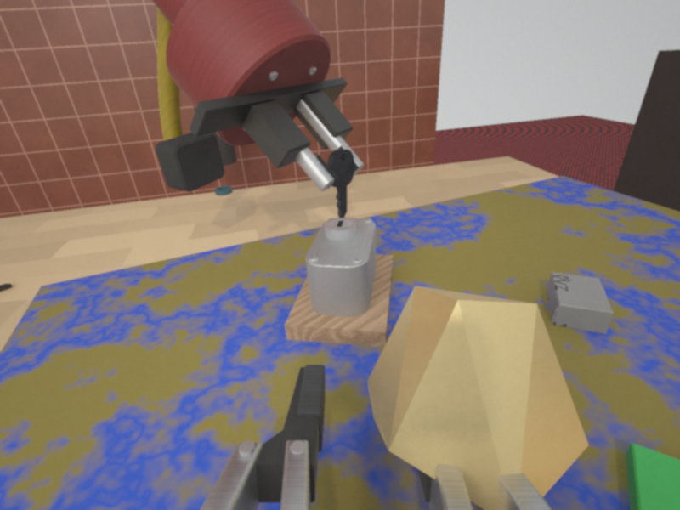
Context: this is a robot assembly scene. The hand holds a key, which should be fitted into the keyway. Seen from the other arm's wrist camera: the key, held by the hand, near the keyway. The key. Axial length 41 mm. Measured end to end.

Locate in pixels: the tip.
(341, 217)
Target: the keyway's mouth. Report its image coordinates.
(340, 223)
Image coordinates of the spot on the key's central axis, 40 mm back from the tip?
(341, 151)
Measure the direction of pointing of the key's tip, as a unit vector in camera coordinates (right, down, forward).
[0.01, 0.92, 0.40]
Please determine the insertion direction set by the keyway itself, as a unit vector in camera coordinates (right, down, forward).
[0.06, 0.87, 0.49]
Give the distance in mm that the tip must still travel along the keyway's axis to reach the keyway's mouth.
2 mm
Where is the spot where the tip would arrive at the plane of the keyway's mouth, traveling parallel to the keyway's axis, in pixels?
(341, 220)
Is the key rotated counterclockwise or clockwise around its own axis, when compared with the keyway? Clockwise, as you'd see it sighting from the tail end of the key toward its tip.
Clockwise
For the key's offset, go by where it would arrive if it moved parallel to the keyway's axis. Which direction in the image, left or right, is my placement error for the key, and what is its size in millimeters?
Right, 1 mm
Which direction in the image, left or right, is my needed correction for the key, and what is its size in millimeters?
Left, 1 mm
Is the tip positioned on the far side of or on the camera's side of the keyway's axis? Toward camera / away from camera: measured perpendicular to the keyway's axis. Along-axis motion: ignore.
Far side
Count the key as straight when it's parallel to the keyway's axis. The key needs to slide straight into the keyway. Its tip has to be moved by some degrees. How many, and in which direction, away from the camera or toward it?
6 degrees, away from the camera.
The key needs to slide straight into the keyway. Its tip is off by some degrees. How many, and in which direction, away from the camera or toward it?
6 degrees, toward the camera.
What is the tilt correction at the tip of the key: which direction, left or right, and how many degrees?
Right, 3°
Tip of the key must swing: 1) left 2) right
2
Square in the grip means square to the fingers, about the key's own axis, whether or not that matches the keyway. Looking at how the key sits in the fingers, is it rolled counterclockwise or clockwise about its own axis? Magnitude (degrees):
Can't tell exactly from this view: probably between 20 deg clockwise and 16 deg counterclockwise. I'd look again from closer, or from another side.
